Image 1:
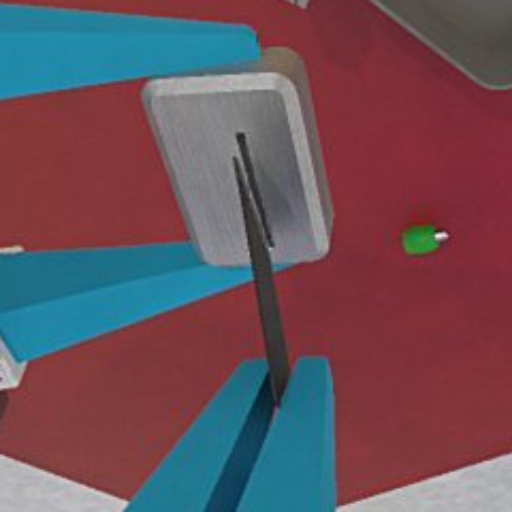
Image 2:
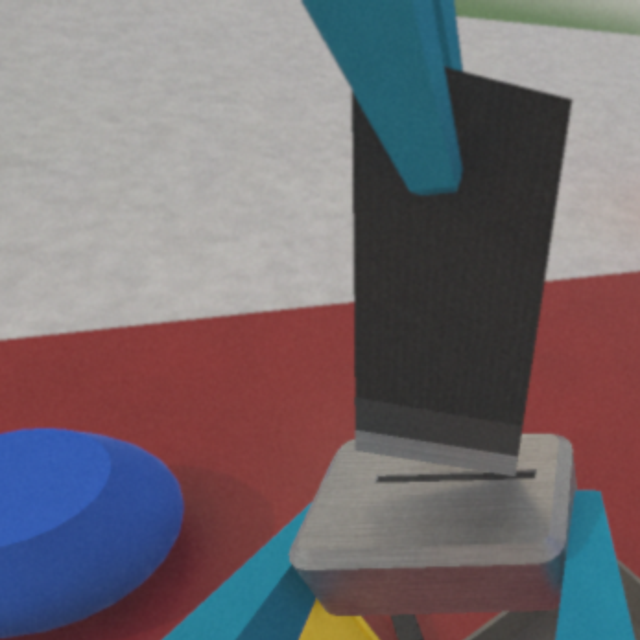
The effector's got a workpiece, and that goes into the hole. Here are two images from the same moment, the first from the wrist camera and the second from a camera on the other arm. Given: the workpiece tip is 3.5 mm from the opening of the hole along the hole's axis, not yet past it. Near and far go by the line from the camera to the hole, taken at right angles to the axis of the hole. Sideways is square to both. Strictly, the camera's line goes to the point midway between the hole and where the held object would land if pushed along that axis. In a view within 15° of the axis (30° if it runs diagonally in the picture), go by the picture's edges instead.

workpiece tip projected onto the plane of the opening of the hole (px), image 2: (442, 476)
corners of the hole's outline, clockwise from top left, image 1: (234, 134), (243, 133), (273, 247), (266, 248)
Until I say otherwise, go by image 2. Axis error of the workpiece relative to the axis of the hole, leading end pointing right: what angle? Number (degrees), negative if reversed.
-18.3
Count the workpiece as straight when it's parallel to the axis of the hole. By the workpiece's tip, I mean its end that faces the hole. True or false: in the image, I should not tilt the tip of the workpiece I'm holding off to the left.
True
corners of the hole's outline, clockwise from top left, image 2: (378, 474), (535, 470), (534, 477), (375, 481)
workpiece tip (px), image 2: (437, 462)
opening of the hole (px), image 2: (455, 476)
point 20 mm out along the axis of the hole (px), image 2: (425, 384)
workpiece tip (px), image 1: (249, 193)
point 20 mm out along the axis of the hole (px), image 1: (237, 249)
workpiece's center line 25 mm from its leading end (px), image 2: (447, 322)
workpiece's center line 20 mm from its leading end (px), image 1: (262, 266)
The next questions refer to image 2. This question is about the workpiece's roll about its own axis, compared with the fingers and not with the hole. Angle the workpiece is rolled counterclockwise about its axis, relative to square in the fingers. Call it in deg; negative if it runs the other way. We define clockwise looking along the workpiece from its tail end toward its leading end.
-2.8
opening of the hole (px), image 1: (255, 194)
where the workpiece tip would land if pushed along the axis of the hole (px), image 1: (252, 184)
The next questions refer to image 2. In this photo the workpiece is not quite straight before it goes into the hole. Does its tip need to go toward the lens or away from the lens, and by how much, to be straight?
Away from the lens, 6.3°
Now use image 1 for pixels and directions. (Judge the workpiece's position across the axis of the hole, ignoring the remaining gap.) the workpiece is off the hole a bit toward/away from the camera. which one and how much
toward, 2.0 mm
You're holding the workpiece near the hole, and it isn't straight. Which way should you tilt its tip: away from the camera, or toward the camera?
away
